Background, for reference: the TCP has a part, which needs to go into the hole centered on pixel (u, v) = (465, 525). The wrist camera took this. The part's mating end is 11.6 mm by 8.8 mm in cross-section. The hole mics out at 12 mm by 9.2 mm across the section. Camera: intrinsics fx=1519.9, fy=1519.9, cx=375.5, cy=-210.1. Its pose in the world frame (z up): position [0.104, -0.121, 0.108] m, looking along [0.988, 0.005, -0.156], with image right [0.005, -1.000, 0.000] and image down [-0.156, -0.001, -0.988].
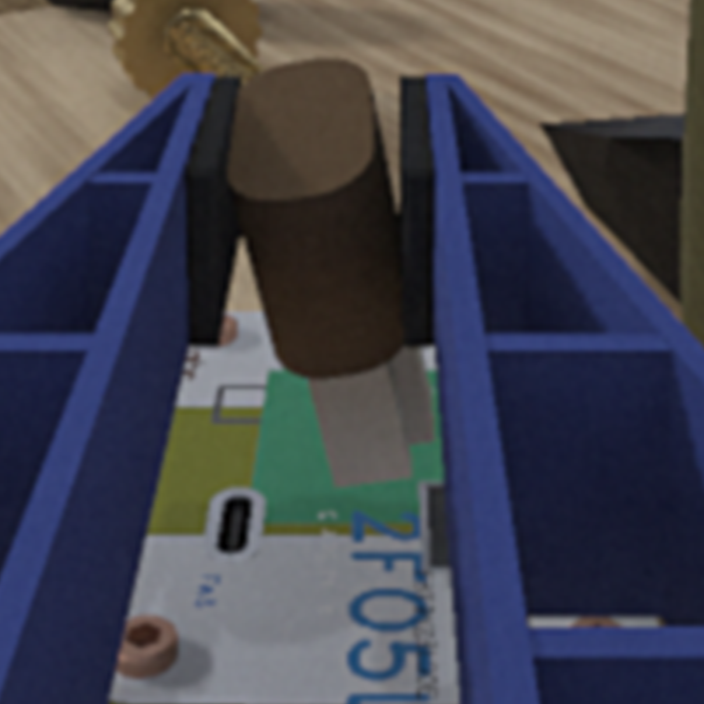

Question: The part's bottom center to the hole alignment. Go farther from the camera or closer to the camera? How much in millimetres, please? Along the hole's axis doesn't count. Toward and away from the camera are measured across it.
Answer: 5.5 mm farther
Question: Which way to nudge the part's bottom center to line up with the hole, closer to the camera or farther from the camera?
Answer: Farther
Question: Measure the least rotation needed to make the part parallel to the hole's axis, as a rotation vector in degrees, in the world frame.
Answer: [10, 17, 0]
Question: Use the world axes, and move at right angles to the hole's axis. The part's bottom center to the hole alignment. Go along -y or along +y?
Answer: -y
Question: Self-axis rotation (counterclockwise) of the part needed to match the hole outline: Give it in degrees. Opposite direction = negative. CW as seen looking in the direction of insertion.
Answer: -0.3
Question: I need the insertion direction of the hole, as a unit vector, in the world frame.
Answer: [0.00, 0.00, -1.00]
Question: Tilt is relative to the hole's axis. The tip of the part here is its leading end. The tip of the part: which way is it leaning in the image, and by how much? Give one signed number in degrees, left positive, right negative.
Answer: -9.0°
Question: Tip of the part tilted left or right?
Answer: Right
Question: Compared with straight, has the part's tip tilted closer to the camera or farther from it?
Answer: Farther from the camera.
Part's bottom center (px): (372, 428)
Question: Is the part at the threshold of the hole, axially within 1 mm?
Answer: No
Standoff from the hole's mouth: 12.9 mm
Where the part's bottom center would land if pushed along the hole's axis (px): (372, 562)
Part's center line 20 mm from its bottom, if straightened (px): (372, 214)
